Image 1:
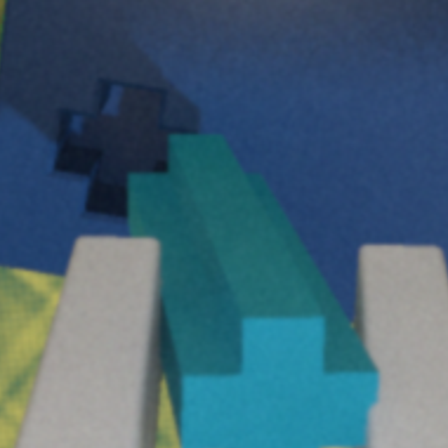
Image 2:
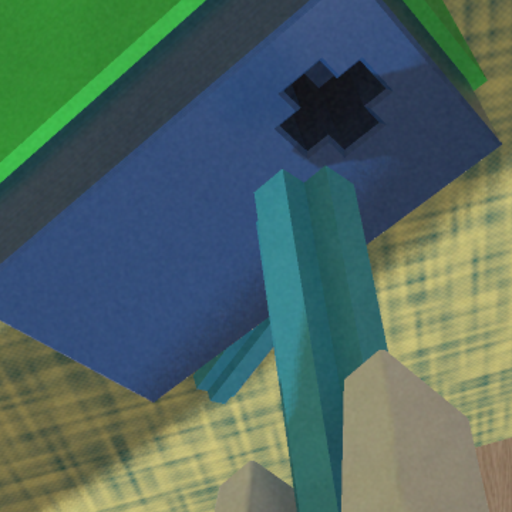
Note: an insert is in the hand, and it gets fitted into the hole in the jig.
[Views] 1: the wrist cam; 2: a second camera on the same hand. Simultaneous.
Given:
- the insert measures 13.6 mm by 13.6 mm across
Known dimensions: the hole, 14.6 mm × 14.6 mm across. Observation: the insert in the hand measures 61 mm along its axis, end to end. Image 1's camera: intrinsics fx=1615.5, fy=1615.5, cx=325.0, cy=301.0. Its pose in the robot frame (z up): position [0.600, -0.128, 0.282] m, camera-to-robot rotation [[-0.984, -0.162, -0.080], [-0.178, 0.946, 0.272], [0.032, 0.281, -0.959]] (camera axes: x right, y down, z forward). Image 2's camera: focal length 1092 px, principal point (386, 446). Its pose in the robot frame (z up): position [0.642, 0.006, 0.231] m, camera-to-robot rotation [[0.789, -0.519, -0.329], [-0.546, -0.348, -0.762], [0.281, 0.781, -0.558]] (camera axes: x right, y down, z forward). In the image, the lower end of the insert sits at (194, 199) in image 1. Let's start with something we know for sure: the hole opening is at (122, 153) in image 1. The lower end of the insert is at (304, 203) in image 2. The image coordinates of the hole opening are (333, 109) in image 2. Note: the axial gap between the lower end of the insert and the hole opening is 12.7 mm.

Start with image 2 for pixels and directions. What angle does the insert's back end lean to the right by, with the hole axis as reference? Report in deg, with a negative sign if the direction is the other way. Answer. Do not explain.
-8

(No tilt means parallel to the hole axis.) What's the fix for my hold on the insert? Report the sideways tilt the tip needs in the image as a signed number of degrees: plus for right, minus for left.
-8°

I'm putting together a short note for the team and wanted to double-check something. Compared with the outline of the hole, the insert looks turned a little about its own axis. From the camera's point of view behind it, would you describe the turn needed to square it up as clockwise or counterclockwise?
Clockwise

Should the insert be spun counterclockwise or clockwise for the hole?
Clockwise

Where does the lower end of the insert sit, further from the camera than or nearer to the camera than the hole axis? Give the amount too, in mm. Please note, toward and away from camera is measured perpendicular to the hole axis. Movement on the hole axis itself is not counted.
2.4 mm further

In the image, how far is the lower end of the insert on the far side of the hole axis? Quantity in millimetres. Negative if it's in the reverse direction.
2.4

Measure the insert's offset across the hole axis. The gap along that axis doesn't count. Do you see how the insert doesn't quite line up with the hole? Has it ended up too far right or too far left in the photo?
It's ended up too far left.

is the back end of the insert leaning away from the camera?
yes

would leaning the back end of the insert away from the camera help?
no
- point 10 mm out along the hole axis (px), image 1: (113, 172)
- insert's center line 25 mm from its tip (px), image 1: (222, 266)
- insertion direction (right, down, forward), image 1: [-0.03, -0.28, 0.96]
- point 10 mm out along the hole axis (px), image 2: (352, 154)
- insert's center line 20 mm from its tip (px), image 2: (324, 318)
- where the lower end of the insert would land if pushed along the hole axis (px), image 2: (283, 144)
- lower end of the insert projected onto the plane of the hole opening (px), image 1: (199, 174)
